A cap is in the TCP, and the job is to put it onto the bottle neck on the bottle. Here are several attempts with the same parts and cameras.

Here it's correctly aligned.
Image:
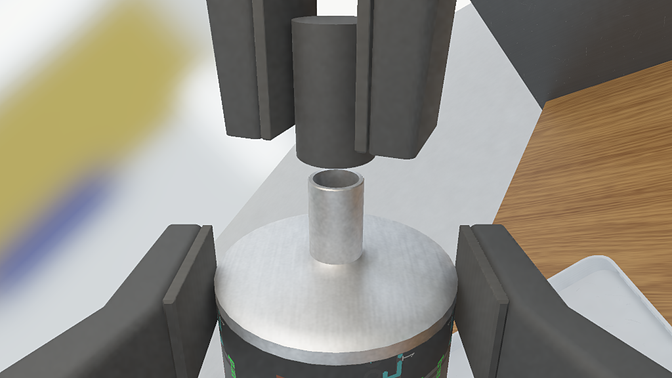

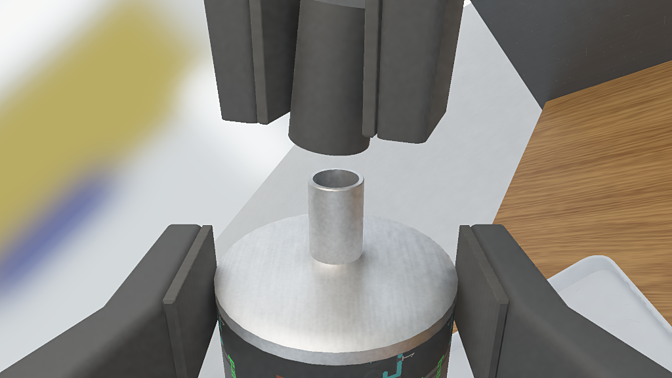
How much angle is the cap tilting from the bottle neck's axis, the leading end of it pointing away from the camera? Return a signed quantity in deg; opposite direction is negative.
+3

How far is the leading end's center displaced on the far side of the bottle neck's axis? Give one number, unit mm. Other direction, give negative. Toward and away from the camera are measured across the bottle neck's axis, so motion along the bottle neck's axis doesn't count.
-1

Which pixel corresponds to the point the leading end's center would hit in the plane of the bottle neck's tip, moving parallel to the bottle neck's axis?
x=329, y=180

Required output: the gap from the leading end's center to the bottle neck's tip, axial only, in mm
9

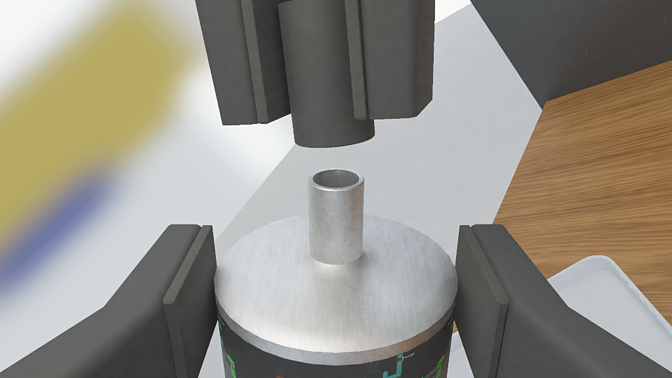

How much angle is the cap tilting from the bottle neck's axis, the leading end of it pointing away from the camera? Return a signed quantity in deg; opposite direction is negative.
-7

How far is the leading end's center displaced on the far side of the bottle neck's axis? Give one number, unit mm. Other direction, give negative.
0

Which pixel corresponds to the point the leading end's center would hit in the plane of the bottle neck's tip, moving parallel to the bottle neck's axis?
x=334, y=178

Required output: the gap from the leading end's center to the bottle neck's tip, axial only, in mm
9

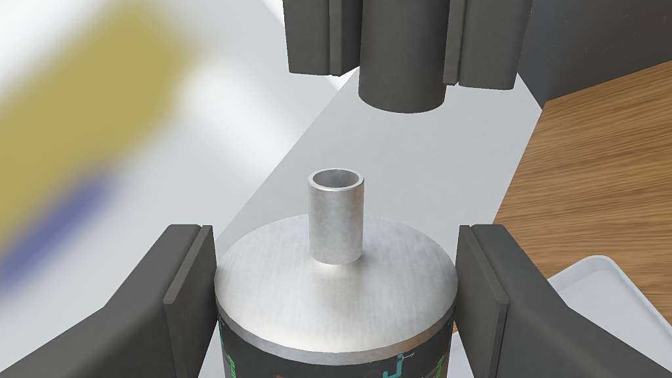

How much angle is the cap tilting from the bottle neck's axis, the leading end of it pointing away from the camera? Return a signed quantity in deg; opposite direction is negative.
+9

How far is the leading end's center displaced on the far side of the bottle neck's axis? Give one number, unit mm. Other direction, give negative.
-2

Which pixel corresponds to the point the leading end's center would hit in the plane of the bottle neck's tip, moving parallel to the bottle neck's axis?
x=396, y=182

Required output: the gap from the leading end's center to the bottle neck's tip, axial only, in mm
18

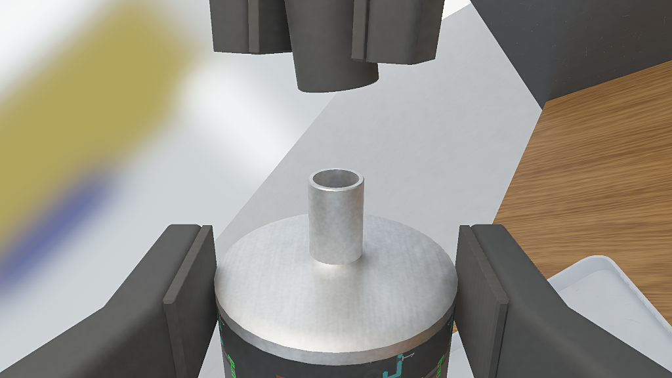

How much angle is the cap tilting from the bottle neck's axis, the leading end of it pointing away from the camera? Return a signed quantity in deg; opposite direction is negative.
-3

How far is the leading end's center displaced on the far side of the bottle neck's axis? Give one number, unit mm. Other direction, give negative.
+3

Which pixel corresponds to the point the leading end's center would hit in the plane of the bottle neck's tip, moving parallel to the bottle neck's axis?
x=338, y=172

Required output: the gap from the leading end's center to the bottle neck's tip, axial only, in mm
19

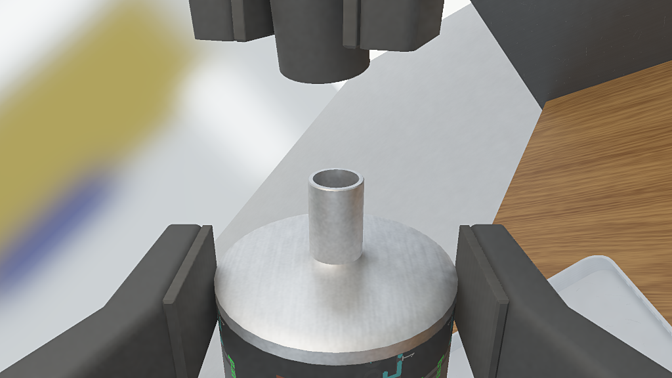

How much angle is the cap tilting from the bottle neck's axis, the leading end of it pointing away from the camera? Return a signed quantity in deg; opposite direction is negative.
+11

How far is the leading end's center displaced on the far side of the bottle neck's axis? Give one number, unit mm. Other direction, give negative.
-5

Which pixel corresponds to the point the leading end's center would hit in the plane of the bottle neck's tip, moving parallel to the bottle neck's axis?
x=325, y=187

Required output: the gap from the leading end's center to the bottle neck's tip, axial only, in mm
25
